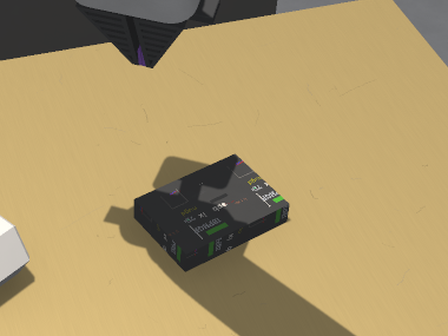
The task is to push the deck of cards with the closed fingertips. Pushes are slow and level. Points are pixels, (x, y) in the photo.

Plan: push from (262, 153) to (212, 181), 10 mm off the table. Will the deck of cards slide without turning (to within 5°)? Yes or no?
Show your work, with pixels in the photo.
In the photo, it goes mostly left.
The center of mass is at (211, 210).
The push's line passes above the center of mass.
Pushing left, above the center of mass, turns it counterclockwise.
Answer: No
